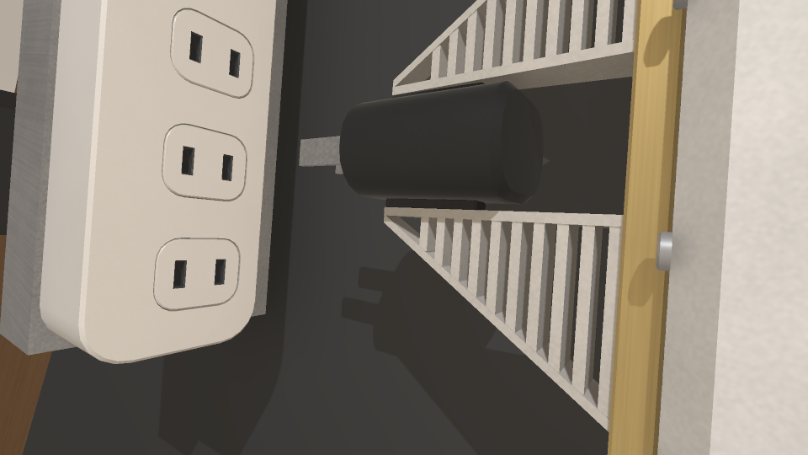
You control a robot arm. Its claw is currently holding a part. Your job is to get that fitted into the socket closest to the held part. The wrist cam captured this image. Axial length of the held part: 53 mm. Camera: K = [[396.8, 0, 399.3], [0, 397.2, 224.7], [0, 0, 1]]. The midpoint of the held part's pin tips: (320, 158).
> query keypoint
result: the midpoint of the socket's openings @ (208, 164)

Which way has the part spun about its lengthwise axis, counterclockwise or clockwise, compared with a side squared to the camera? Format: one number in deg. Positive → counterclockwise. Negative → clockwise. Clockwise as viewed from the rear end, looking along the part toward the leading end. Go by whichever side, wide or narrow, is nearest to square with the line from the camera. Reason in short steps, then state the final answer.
Across its leading end, its midline runs from (319, 170) to (320, 145)
Square to the camera, that would run from (321, 170) to (318, 145)
So it's rolled about 13° clockwise
Answer: -13

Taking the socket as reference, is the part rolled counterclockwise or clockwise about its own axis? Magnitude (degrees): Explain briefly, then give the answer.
Across its leading end, its midline runs from (319, 170) to (320, 145)
Matched to the socket, that would run from (319, 170) to (320, 145)
So it's rolled about 0°
Answer: 0°

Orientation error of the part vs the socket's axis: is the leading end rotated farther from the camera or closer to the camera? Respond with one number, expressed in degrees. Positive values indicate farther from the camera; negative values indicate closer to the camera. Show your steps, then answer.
Leading end at (320, 158)
50 mm back along its center line: (510, 147)
If it were straight, that would be at (510, 147)
The difference has a component of 0.5 px closer to the camera
At about 1.77 px/mm, that's 0.5 / 1.77 = 0.3 mm
Its rear end leans asin(0.3 / 50) = 0° that way
Answer: 0

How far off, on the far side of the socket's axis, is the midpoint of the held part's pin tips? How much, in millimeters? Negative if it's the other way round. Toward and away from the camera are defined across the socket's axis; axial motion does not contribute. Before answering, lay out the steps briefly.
Leading end at (320, 158), socket at (208, 164)
Gap along the axis ≈ 43.3 mm
Pushed straight in, it lands at (222, 163)
Its miss has a component of 14.2 px farther from the camera
Scale that way ≈ 2.98 px/mm
Offset = 14.2 / 2.98 = 4.8 mm
Answer: 4.8
